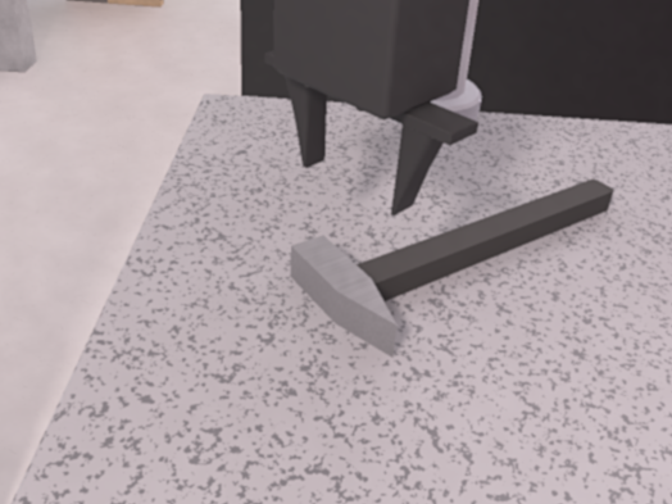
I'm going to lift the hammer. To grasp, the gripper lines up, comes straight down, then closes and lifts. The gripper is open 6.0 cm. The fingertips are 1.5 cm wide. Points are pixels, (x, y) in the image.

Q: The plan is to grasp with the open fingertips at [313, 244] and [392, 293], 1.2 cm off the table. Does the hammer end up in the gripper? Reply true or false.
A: true
